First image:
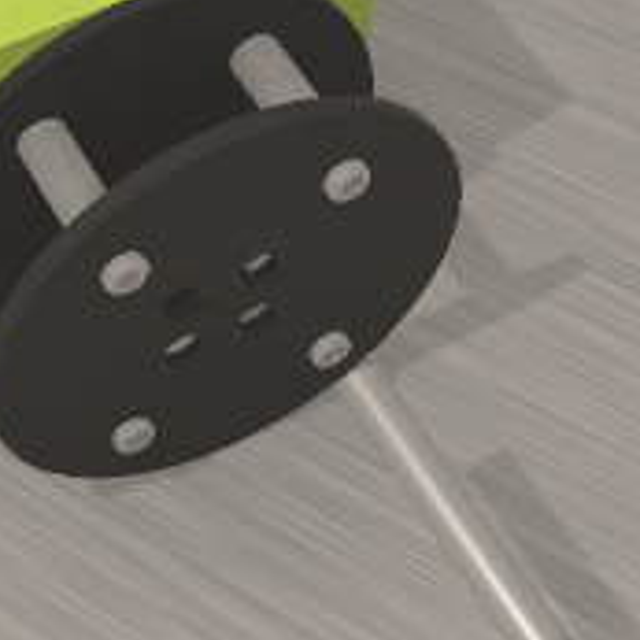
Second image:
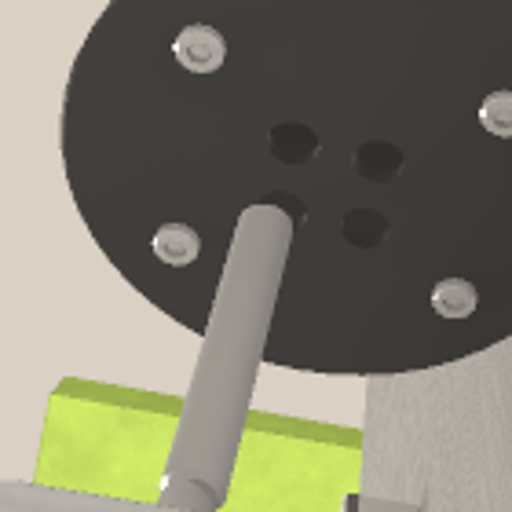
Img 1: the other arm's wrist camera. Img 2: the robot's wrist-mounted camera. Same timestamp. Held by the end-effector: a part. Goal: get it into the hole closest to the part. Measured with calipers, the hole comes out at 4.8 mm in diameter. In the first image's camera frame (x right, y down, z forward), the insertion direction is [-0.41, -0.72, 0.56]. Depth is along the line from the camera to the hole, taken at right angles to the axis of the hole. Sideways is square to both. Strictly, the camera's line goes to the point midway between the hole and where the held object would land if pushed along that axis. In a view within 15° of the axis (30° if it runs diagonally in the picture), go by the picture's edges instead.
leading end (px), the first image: [357, 378]
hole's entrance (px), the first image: [260, 271]
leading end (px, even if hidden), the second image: [266, 222]
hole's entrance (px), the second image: [293, 143]
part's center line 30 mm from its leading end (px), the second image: [193, 489]
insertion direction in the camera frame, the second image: [0.01, -0.60, 0.80]
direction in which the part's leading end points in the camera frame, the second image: [0.01, -0.60, 0.80]
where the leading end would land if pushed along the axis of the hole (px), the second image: [292, 126]
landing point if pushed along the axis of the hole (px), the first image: [277, 262]

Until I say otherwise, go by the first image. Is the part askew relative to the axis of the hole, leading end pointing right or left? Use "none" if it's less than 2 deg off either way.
none

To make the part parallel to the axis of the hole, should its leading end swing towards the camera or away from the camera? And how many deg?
0 deg

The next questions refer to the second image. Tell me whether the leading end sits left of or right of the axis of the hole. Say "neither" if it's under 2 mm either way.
neither
